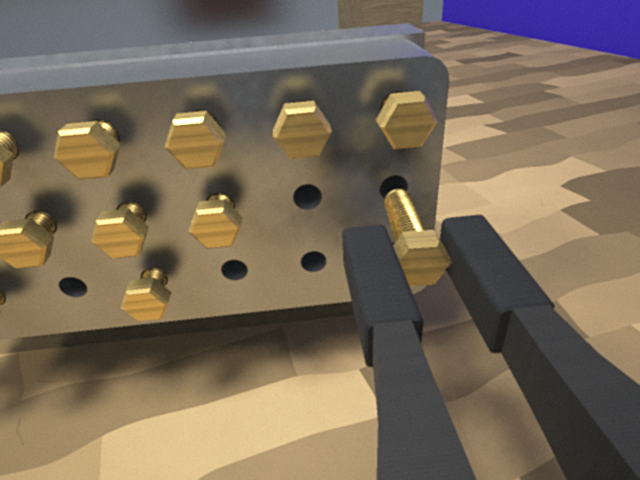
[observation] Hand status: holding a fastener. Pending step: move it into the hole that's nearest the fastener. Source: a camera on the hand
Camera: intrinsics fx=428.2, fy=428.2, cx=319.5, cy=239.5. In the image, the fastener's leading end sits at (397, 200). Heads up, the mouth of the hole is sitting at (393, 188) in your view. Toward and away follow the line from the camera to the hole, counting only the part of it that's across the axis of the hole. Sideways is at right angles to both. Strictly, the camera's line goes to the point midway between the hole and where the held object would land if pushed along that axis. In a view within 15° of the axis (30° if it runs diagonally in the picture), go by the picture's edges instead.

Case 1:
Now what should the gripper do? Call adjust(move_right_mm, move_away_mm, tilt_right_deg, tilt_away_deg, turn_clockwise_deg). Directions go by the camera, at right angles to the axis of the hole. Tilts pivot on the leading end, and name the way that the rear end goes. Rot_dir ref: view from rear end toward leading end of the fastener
adjust(0.6, -1.0, 3, 2, 0)

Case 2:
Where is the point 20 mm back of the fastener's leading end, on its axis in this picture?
(411, 238)

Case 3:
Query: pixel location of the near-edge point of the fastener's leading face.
(392, 190)

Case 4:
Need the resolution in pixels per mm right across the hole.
3.4

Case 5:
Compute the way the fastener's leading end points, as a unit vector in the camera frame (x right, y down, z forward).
[-0.02, -0.55, 0.83]

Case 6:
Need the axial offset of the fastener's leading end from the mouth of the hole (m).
0.0056

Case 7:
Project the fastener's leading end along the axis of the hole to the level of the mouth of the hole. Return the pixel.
(393, 191)
